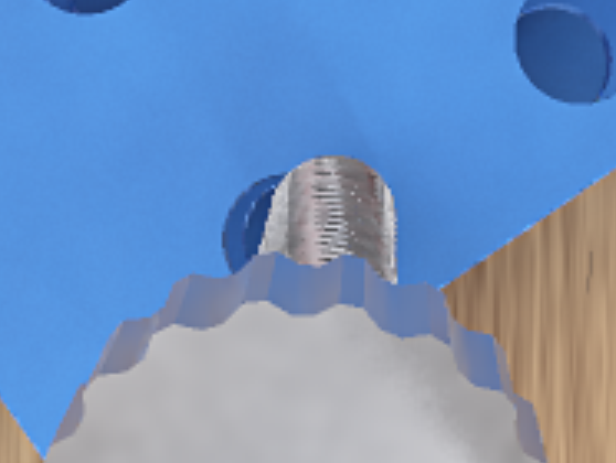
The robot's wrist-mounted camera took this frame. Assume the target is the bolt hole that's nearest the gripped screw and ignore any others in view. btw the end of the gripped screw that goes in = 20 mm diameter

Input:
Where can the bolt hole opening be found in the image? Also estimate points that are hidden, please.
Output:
(288, 240)

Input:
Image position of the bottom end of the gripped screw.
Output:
(333, 212)

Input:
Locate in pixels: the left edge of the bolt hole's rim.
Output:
(222, 240)

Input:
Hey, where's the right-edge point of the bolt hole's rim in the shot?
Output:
(354, 240)

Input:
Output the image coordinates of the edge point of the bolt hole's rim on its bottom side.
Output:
(288, 306)

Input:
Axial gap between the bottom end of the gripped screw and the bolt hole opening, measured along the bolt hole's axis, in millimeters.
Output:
Hard to tell from nearly end-on: about 0 to 22 mm. A look from the side would help.

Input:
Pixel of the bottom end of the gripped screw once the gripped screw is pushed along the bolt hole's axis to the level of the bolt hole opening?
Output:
(334, 212)

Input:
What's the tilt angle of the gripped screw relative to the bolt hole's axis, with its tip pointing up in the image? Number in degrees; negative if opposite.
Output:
17

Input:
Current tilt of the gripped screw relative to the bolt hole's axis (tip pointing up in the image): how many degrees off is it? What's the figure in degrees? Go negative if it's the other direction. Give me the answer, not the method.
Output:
17

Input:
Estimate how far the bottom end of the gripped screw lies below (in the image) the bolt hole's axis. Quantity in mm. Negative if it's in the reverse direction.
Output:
-4

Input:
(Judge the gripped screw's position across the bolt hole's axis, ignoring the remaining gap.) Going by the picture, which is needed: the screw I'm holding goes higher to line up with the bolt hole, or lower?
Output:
lower

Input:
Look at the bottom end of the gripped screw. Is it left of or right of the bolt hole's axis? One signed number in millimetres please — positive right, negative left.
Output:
7

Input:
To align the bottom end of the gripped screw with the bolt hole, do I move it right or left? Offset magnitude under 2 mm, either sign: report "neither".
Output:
Left
